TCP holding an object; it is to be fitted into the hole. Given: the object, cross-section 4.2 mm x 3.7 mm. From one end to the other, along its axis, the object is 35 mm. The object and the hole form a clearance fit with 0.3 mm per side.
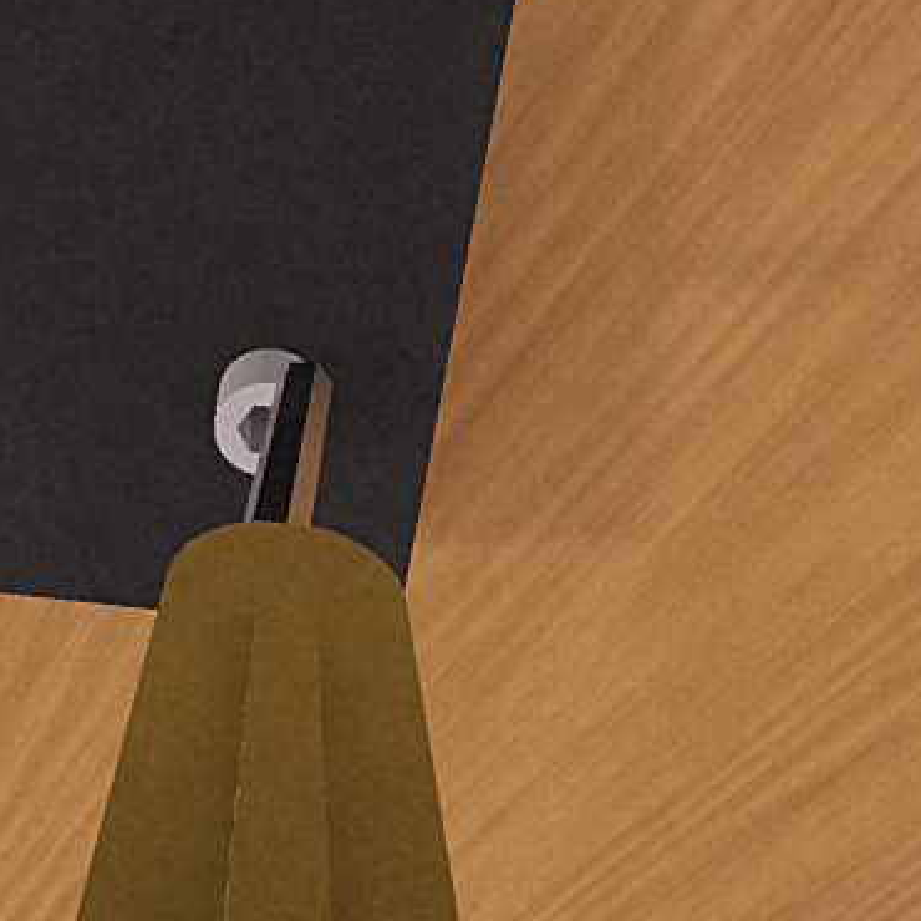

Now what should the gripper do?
Tilt the object's tail end 5° to the right and 3° away from the viewer, pivoting on its tip. Turn it 11° clockwise, as seen from its tail end. Move the object 3 mm to the left and 6 mm away from the viewer. Then push it straight in.
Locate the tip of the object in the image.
(304, 382)
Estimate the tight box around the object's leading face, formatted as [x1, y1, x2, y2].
[278, 359, 330, 404]
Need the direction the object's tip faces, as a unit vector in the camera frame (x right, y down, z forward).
[0.14, -0.41, 0.90]
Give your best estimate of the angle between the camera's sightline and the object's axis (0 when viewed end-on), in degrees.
25
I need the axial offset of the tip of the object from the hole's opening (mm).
3
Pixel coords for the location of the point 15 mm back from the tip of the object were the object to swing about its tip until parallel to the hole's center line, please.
(303, 486)
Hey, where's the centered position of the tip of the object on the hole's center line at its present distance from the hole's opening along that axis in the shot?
(266, 446)
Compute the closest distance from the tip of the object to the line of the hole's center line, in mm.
6
